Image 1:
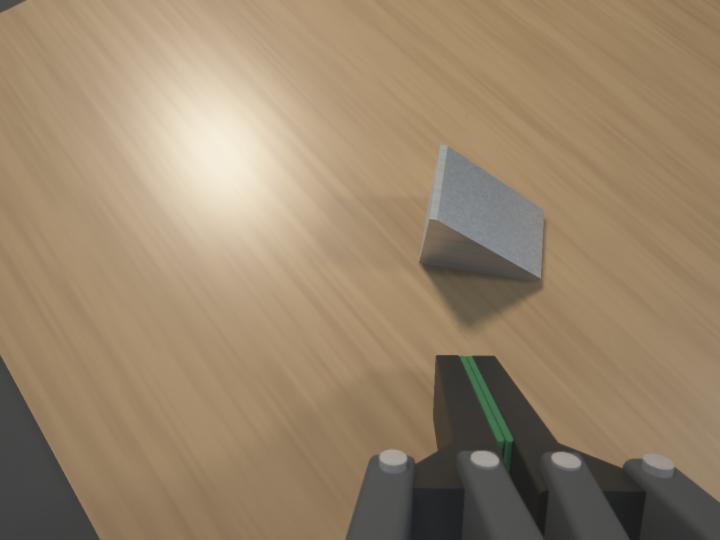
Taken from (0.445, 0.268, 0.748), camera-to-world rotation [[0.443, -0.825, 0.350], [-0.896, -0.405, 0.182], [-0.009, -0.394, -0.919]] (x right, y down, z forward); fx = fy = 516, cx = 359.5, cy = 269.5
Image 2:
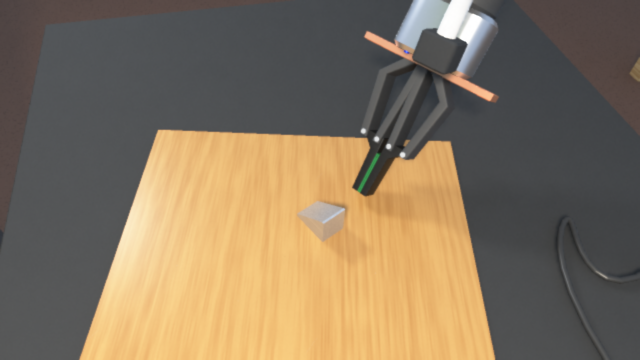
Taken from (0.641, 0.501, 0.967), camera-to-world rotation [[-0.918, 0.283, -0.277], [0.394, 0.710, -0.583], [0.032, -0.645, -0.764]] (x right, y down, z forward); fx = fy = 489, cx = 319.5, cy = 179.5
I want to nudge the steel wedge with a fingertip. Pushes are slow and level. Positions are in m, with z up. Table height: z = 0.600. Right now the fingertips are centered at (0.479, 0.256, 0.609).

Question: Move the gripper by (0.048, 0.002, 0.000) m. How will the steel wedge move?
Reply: It slides, and turns counterclockwise by about 35° (seen from above).

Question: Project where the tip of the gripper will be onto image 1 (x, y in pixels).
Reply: (515, 240)

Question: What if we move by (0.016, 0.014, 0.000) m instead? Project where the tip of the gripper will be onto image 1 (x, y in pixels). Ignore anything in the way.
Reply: (437, 313)
